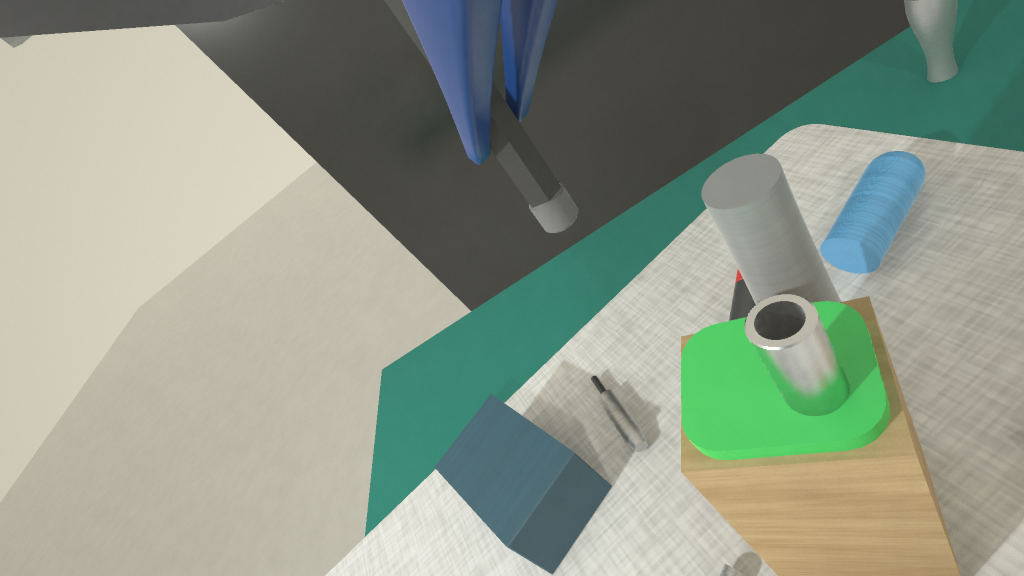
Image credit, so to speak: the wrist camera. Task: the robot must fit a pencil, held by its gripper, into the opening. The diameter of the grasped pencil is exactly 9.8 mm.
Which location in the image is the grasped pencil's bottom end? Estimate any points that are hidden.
(563, 221)
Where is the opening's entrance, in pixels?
(779, 320)
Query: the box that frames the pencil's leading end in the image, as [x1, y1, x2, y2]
[549, 210, 576, 232]
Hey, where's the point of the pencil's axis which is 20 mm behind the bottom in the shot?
(520, 159)
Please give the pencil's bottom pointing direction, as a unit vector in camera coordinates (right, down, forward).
[0.54, 0.65, 0.53]
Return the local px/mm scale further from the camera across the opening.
3.7
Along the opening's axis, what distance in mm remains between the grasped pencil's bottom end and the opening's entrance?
32.1 mm
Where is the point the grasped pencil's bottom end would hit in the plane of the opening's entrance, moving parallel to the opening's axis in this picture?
(622, 299)
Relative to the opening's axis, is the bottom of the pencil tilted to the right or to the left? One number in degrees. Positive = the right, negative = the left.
-2
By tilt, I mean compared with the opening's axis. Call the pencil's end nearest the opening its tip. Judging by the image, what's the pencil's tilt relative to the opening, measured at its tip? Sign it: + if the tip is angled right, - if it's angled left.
-2°
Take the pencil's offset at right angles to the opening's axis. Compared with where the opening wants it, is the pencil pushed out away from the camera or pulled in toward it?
Pushed out
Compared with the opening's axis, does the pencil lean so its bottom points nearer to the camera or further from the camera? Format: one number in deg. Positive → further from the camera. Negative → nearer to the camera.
-1
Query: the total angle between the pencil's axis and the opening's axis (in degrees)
3
